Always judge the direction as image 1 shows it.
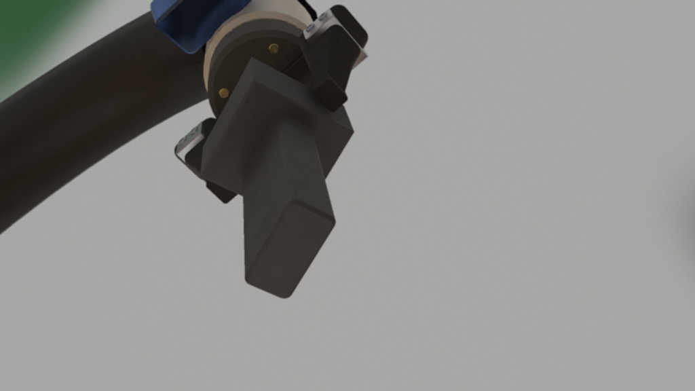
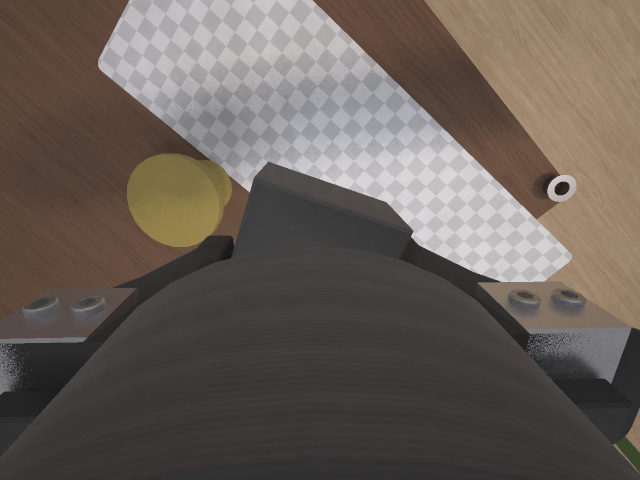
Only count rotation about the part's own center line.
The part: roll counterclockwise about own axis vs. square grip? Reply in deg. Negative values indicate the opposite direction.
19.3
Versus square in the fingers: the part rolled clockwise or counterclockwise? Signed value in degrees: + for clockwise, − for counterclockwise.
-19.3
